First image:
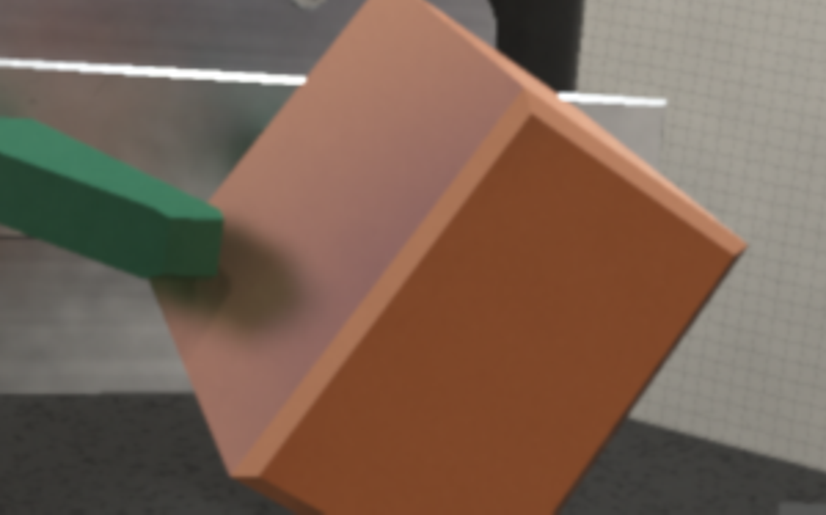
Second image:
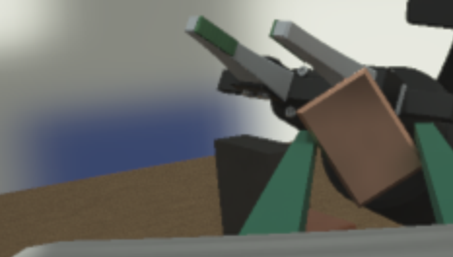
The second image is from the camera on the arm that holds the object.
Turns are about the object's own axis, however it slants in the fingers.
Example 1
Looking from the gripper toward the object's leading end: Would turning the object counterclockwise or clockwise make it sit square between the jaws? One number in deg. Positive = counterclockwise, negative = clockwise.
-29
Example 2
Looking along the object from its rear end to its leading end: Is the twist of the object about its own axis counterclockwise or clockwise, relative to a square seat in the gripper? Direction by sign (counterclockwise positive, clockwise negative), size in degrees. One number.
29
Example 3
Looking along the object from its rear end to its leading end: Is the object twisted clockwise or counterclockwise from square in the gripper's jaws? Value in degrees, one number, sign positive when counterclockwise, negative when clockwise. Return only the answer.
29
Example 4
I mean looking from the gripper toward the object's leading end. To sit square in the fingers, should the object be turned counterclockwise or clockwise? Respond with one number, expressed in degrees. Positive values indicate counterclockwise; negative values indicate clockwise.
-29
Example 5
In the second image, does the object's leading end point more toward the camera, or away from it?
Away
